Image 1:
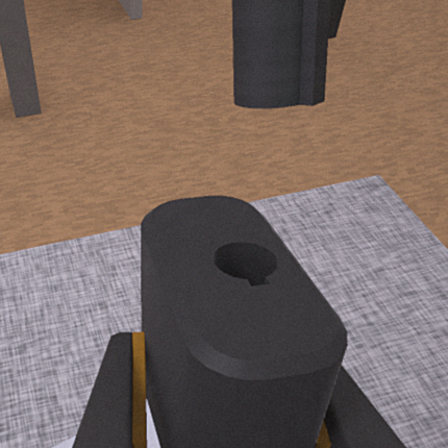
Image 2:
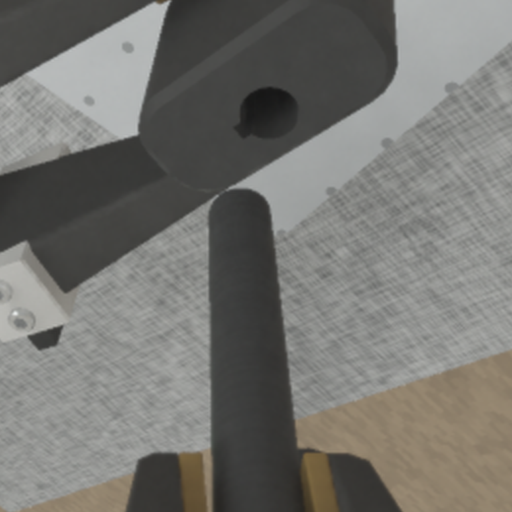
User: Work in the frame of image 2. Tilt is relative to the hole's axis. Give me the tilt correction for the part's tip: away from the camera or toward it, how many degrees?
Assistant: Toward the camera, 9°
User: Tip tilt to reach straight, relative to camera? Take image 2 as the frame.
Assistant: 9° toward the camera.
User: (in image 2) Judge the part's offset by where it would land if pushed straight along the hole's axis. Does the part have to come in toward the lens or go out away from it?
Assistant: in
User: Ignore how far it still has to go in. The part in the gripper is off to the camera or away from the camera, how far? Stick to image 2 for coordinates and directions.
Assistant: Away from the camera, 1 mm.
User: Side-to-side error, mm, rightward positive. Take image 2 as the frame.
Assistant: -3 mm
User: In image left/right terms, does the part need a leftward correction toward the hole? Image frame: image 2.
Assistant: No
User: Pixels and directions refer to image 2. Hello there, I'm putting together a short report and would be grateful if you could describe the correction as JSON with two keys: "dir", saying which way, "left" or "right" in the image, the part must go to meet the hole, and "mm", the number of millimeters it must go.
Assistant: {"dir": "right", "mm": 3}
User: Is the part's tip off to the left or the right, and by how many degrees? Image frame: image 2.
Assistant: The left, 5°
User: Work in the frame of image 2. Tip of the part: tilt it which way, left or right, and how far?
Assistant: 5° to the right
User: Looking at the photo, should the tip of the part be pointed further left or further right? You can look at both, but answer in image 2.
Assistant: It should be pointed further right.
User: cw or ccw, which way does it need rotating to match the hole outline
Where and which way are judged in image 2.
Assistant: cw
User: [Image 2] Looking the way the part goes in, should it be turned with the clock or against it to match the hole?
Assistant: With it
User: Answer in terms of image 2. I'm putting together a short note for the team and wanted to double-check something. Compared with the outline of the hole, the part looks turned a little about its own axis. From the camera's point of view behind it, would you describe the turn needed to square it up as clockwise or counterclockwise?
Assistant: Clockwise
